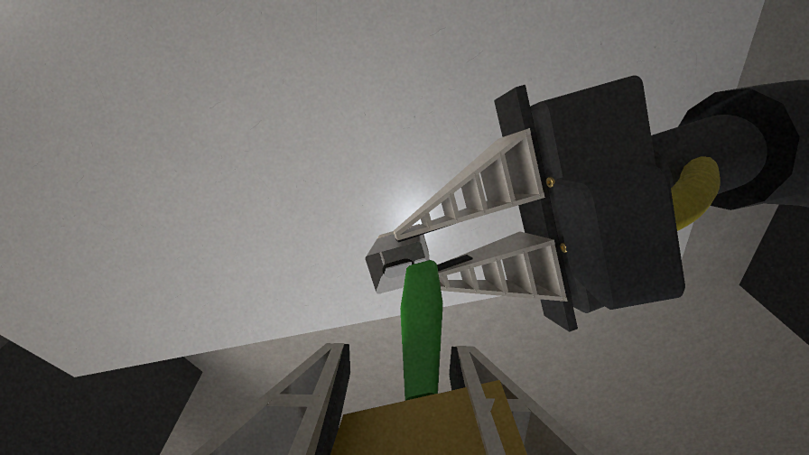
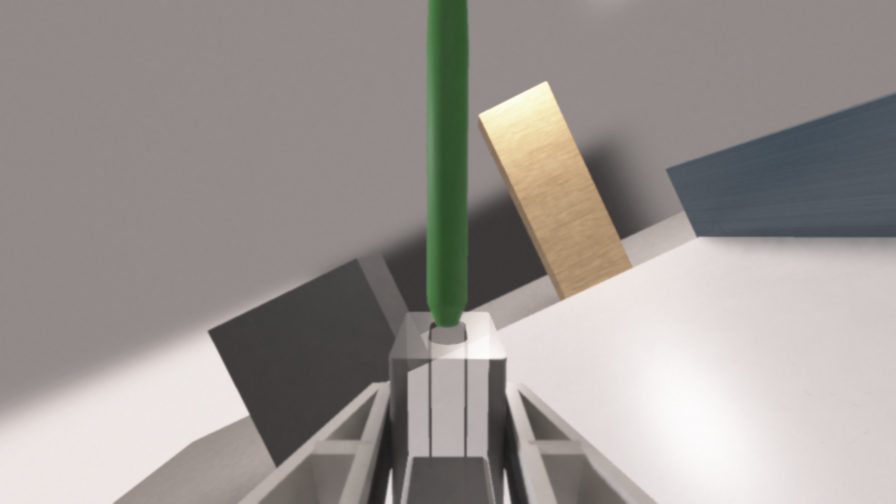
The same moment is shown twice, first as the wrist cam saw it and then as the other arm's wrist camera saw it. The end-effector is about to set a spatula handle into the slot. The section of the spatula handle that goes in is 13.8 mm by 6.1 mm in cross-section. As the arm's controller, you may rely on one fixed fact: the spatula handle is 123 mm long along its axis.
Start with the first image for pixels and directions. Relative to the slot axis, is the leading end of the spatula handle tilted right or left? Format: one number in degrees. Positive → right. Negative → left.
0
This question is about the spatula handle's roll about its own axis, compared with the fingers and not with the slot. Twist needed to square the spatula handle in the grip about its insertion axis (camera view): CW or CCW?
CW
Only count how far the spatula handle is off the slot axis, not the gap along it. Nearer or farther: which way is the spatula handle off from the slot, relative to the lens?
Nearer
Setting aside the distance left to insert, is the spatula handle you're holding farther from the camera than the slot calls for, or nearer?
Nearer
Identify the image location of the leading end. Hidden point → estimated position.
(421, 266)
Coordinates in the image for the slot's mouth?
(398, 268)
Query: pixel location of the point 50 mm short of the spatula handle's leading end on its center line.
(421, 319)
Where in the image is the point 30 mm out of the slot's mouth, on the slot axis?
(392, 293)
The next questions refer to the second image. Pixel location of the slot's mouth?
(447, 330)
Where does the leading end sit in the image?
(447, 319)
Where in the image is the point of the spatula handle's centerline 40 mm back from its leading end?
(447, 66)
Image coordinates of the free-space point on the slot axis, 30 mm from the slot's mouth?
(447, 177)
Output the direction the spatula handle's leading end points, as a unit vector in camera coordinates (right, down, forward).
[0.00, 0.99, 0.11]
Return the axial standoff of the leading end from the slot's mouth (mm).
5.8 mm
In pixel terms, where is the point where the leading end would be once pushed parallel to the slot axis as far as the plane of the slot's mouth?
(447, 352)
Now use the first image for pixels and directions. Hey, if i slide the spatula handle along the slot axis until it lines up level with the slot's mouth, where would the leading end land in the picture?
(421, 262)
